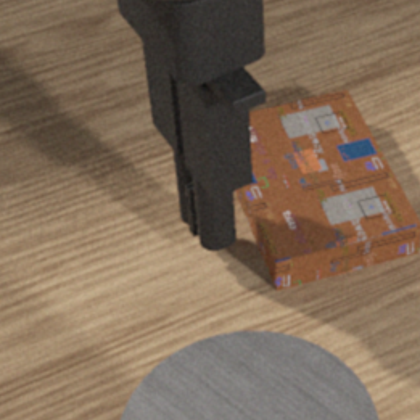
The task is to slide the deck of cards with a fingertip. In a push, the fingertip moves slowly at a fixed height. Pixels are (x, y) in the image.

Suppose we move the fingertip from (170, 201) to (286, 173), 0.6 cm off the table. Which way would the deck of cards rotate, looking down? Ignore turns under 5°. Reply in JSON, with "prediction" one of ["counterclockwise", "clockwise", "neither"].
{"prediction": "clockwise"}
